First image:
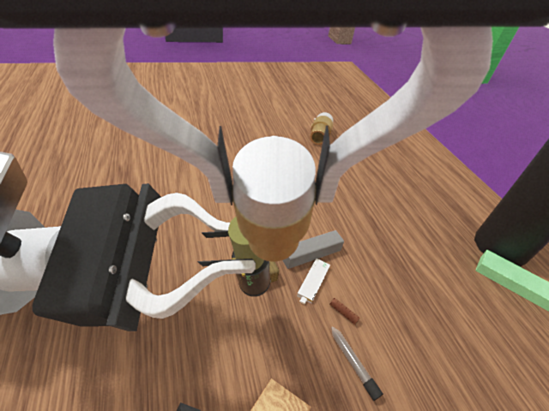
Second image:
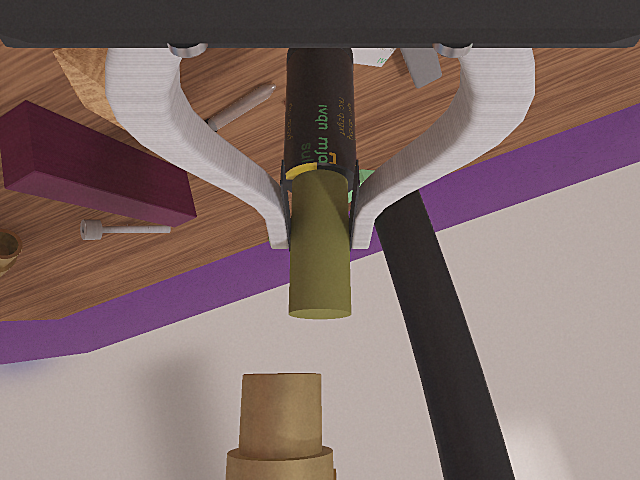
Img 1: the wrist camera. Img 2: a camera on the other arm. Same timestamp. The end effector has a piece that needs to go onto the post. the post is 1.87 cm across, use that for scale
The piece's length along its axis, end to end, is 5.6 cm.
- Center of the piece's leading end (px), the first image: (273, 237)
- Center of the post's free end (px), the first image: (245, 228)
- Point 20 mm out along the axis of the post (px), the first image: (242, 211)
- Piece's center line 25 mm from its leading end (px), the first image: (273, 212)
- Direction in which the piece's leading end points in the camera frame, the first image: [0.00, 0.50, 0.87]
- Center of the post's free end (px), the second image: (320, 314)
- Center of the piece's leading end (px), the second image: (282, 373)
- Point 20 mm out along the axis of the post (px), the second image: (320, 386)
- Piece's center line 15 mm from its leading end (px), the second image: (281, 425)
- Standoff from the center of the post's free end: 16.3 mm
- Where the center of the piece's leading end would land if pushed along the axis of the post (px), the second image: (283, 322)
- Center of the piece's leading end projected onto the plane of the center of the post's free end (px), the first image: (273, 249)
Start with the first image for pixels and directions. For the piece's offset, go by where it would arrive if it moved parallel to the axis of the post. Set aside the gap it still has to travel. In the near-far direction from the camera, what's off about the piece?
It's too near the camera.
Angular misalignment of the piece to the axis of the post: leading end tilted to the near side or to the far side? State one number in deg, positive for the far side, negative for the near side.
-0.6
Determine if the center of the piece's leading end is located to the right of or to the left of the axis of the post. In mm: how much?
14.1 mm right
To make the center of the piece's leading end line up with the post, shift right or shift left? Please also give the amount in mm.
14.1 mm left
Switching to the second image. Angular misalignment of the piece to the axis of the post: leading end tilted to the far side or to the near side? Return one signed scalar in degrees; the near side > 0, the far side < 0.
0.2
